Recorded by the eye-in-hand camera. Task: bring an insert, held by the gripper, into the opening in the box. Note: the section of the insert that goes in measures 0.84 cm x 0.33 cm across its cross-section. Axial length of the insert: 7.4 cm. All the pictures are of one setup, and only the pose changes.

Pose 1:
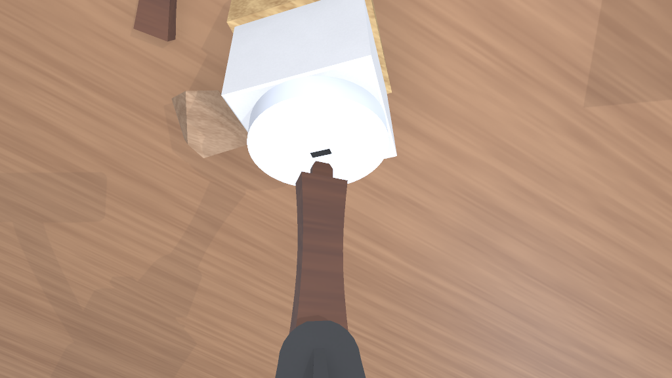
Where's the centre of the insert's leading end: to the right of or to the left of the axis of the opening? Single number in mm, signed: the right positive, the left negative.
+0.2
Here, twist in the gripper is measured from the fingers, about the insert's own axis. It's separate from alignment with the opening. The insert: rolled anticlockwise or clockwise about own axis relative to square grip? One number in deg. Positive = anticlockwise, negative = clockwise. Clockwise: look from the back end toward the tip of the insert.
-16.4
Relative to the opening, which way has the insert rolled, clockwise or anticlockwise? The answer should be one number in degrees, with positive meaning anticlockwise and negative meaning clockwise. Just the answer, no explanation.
-36.3
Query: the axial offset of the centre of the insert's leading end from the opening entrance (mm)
8.8 mm

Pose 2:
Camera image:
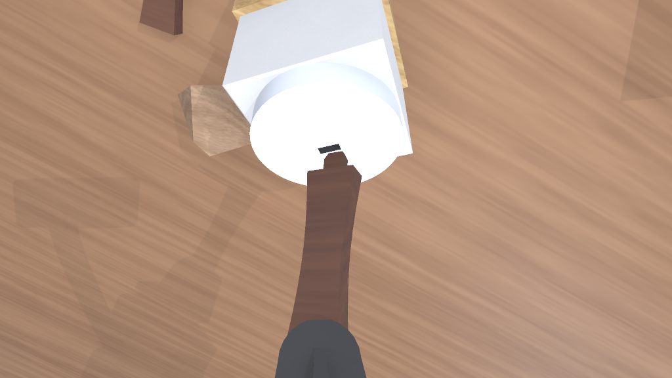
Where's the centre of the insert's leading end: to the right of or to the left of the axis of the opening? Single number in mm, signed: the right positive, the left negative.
+2.8
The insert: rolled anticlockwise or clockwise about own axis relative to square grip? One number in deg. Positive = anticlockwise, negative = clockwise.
+26.8
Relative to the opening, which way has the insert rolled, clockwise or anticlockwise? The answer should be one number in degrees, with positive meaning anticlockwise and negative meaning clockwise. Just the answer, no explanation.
+5.3
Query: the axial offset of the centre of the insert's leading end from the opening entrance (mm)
3.6 mm

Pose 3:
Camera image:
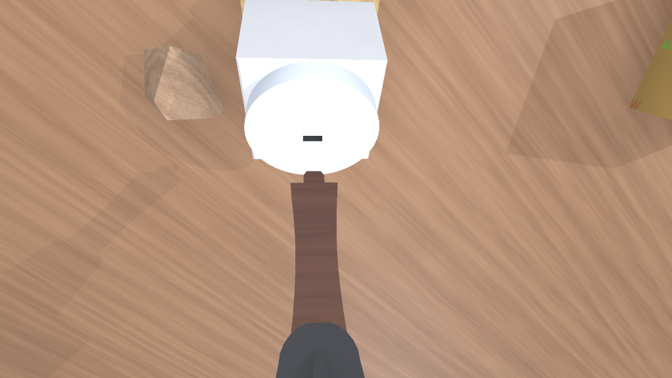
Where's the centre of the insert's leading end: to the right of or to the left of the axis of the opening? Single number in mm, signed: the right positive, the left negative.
0.0
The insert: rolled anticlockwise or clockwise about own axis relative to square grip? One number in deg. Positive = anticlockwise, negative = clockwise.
0.0
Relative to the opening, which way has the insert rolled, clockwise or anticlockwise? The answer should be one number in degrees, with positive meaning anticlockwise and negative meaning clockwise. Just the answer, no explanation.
0.0
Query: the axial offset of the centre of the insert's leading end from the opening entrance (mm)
19.5 mm

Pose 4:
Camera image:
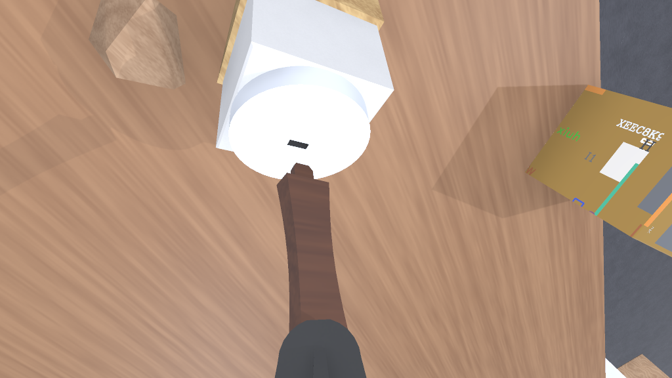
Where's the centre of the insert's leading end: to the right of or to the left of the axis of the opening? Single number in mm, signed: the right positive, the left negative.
+0.8
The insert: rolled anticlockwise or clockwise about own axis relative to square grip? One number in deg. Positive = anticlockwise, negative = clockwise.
-28.3
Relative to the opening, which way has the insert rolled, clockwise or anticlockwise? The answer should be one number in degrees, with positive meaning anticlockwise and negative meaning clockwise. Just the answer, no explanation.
-6.2
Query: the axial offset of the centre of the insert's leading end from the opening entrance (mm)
12.8 mm

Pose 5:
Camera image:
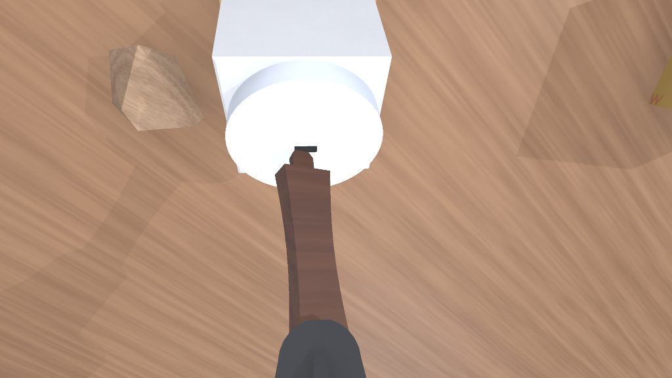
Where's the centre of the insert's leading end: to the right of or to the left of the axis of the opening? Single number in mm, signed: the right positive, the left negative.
-2.0
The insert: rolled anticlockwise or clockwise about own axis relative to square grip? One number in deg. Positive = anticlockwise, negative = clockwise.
-25.6
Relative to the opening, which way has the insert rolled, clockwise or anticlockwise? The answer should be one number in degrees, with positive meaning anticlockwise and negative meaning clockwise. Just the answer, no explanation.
-25.9
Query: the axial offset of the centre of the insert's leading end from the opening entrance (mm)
1.5 mm

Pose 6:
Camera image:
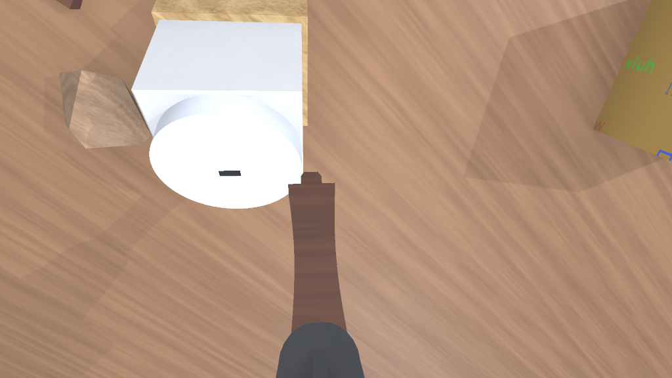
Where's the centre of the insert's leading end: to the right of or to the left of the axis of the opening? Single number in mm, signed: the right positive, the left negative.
+32.8
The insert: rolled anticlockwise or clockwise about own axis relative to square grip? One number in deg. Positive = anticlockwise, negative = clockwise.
0.0
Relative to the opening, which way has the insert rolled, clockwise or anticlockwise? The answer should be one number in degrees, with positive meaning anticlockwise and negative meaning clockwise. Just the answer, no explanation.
0.0
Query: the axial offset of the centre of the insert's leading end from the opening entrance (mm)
0.2 mm

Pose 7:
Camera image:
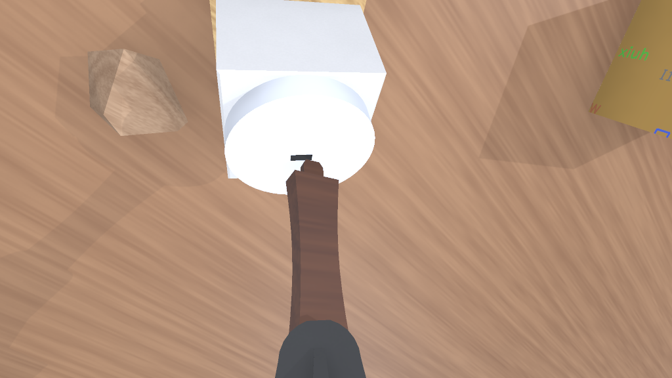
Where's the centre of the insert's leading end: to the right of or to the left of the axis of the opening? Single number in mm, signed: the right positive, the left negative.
+3.7
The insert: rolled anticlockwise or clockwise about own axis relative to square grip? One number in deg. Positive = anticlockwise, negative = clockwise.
-24.4
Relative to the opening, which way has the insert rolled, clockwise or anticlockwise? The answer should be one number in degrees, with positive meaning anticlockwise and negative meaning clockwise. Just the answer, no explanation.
-18.4
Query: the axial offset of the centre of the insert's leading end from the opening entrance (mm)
2.4 mm

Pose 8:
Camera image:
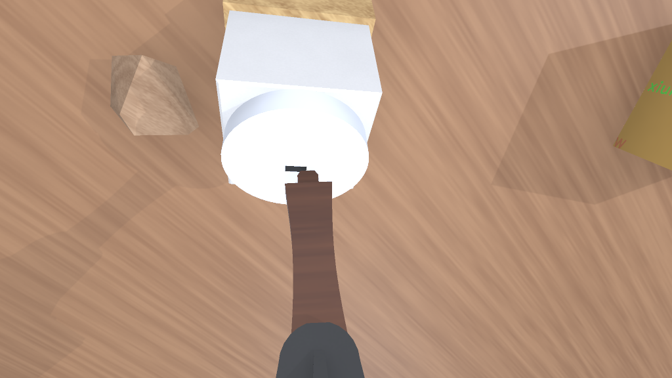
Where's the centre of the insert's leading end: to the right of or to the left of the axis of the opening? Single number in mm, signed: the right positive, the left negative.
+4.8
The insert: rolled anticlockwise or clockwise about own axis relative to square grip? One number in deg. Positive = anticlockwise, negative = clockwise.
0.0
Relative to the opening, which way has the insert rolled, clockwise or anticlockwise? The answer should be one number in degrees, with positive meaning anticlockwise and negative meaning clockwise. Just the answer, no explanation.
+4.9
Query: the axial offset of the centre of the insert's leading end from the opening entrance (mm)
0.3 mm
